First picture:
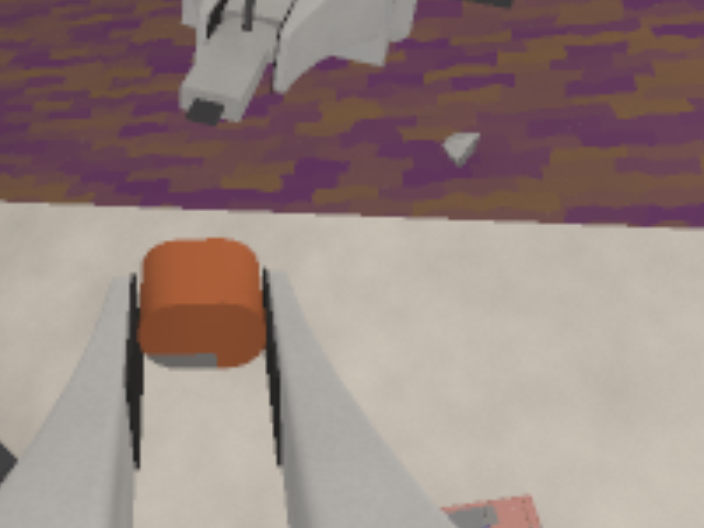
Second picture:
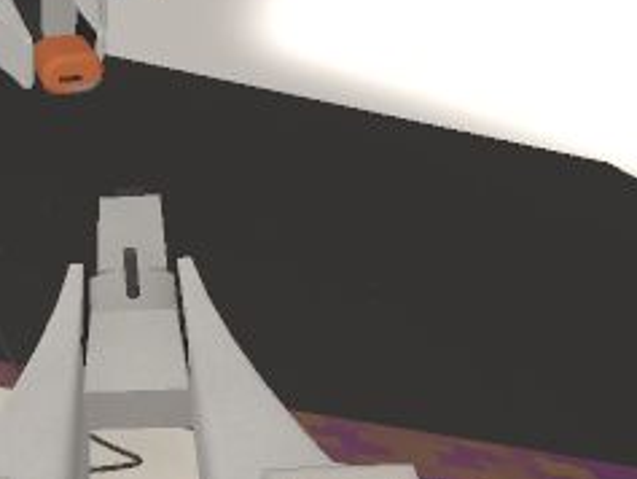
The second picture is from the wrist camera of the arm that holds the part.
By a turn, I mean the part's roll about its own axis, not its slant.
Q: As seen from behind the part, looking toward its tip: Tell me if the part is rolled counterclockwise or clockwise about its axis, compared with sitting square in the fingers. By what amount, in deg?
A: 0°
